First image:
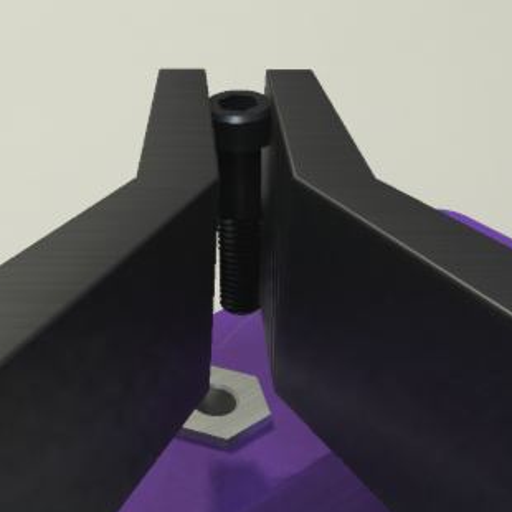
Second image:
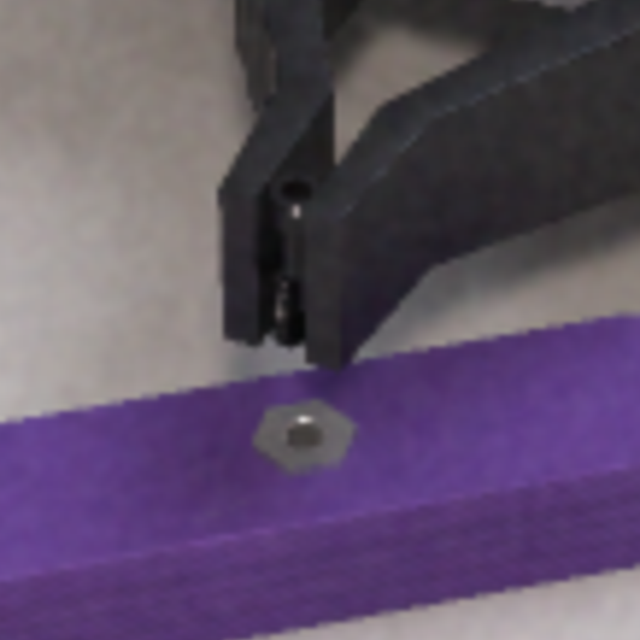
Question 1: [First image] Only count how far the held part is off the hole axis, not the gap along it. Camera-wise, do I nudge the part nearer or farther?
farther

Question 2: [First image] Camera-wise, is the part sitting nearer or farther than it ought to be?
nearer

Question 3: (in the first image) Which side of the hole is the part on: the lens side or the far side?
the lens side

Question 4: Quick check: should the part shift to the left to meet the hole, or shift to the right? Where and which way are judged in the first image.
It should shift to the left.

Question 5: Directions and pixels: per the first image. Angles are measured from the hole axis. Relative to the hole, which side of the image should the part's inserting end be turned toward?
Left

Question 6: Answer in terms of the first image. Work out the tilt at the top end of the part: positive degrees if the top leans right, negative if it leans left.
-4°
